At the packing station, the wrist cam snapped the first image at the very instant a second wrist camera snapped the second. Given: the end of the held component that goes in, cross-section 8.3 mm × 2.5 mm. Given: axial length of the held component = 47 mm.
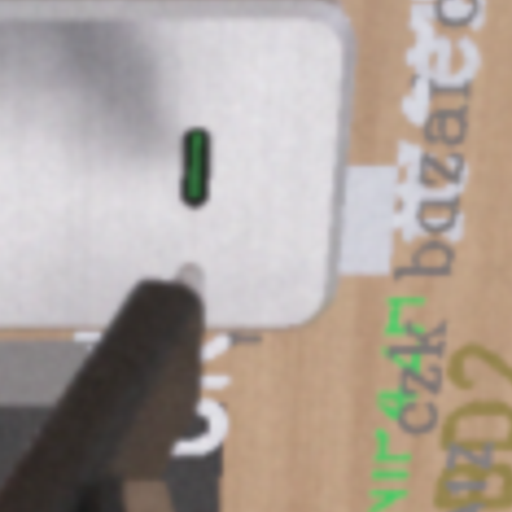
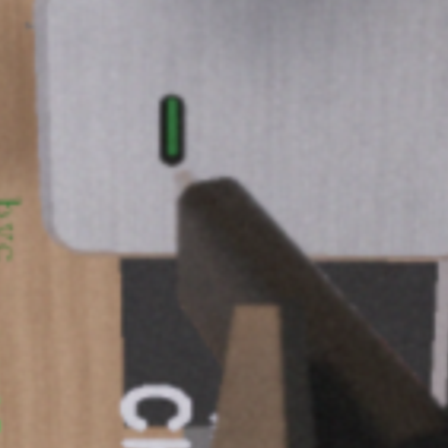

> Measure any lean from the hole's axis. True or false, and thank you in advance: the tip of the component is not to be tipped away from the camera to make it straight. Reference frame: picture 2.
True
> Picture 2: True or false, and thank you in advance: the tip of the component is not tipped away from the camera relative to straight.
False
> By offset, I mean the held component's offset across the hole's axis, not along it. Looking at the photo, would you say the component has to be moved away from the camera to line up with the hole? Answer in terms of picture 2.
Yes
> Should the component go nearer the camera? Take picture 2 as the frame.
No
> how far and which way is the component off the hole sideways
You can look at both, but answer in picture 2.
1.9 mm right
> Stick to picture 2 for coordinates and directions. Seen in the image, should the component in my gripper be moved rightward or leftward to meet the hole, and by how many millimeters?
Leftward, 1.9 mm
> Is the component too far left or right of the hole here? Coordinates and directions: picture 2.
right
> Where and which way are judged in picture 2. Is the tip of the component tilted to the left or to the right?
The tip is tilted to the left.
